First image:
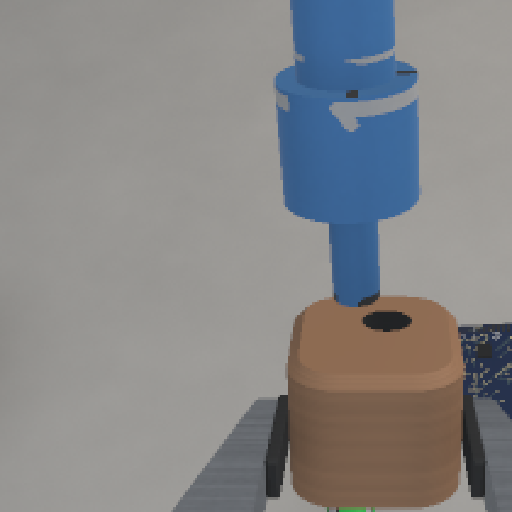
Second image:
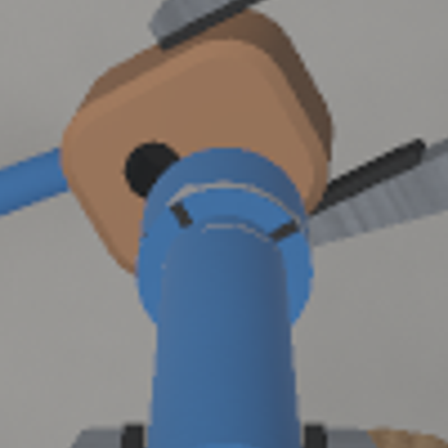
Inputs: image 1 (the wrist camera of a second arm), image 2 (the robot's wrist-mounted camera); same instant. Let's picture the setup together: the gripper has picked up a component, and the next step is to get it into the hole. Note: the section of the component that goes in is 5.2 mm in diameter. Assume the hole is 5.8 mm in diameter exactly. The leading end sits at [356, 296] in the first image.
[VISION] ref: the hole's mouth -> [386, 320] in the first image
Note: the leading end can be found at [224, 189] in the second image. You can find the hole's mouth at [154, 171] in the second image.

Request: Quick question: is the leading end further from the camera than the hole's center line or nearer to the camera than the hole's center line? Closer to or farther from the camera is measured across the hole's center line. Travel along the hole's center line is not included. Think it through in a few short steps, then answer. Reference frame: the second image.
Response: The second image: leading end at [224, 189], hole at [154, 171]
The first image: leading end at [356, 296], hole at [386, 320]
Let g be the gap along the axis, d the offset away from the second image's camera, and s the offset to the right in the second image
s ≈ 6.6 mm
In the second image it looks -1.0 mm out along the axis: 0.3 g + 0.95 d - 0.06 s = -1.0
In the first image it looks 2.6 mm out along the axis: 0.91 g + 0.31 d - 0.28 s = 2.6
Solving: g = 5.7 mm, d = -2.4 mm
Answer: Nearer

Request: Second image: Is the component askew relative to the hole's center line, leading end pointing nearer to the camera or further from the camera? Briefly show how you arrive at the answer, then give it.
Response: Leading end at [224, 189]
50 mm back along its center line: [224, 394]
If it were straight, that would be at [164, 396]
The difference has a component of 20.7 px nearer to the camera
At about 13.6 px/mm, that's 20.7 / 13.6 = 1.5 mm
Its back end leans asin(1.5 / 50) = 2° that way, so its leading end points further from the camera
Answer: Further

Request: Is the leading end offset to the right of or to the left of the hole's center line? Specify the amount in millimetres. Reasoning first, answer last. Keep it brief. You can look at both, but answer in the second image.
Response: Leading end at [224, 189], hole at [154, 171]
Gap along the axis ≈ 5.8 mm
Pushed straight in, it lands at [229, 171]
Its miss has a component of 70.7 px to the right
Scale that way ≈ 10.65 px/mm
Offset = 70.7 / 10.65 = 6.6 mm
Answer: Right, 6.6 mm

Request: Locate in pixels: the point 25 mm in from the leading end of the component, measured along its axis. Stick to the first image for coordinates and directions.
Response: [345, 69]

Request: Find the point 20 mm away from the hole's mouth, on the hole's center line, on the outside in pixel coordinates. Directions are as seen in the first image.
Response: [387, 152]

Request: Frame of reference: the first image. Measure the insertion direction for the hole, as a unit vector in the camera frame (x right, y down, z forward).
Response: [0.00, 0.90, 0.43]

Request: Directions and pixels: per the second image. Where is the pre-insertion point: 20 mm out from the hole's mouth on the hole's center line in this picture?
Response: [127, 236]

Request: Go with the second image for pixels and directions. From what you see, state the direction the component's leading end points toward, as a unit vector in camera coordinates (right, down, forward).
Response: [0.01, -0.34, 0.94]

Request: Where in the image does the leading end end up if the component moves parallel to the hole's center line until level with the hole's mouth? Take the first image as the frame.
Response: [357, 343]

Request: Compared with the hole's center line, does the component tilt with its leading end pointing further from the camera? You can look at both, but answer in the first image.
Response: Yes
